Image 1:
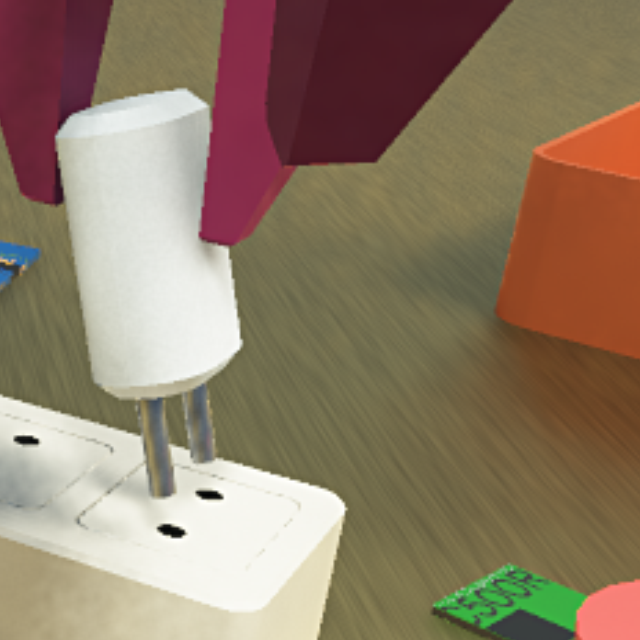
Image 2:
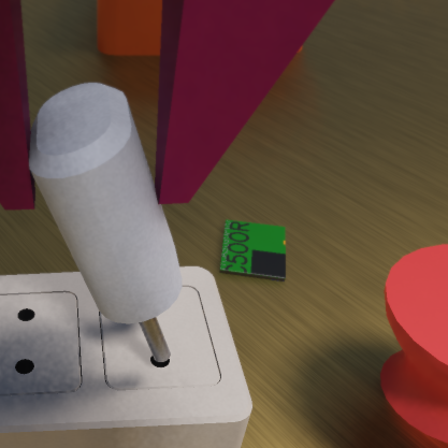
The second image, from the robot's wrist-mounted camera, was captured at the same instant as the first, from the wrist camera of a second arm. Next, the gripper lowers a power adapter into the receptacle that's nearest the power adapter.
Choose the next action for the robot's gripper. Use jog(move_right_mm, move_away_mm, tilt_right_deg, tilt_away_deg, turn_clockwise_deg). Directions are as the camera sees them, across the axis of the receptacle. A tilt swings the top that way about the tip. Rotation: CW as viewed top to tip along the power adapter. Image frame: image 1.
jog(2.0, 5.1, 17, -6, -1)

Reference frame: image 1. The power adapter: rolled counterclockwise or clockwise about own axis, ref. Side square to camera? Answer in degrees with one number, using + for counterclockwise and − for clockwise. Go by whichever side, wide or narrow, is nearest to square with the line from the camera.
-23
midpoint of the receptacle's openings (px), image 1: (190, 512)
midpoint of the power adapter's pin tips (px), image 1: (184, 478)
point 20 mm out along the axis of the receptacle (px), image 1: (210, 406)
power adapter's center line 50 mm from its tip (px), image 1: (142, 189)
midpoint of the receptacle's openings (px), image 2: (155, 333)
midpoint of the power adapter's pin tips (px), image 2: (157, 328)
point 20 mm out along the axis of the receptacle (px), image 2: (160, 280)
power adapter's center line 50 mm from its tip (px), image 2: (96, 175)
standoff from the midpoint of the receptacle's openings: 8 mm
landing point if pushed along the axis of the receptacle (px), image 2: (156, 348)
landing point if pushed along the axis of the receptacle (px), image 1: (177, 522)
